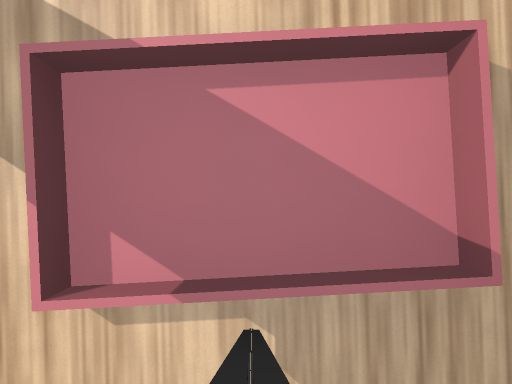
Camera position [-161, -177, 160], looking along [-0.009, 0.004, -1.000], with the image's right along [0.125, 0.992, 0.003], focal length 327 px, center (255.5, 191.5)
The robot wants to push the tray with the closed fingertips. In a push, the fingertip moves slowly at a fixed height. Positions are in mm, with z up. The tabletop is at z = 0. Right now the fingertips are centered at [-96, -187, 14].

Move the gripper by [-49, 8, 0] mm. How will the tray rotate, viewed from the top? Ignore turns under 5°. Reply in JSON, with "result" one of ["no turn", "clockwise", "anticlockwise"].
{"result": "no turn"}

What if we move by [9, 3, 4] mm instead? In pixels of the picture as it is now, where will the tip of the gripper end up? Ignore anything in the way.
[260, 367]

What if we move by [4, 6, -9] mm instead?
[265, 342]

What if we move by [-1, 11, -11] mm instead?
[272, 326]

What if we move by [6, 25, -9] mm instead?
[305, 341]

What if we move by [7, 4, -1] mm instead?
[261, 357]
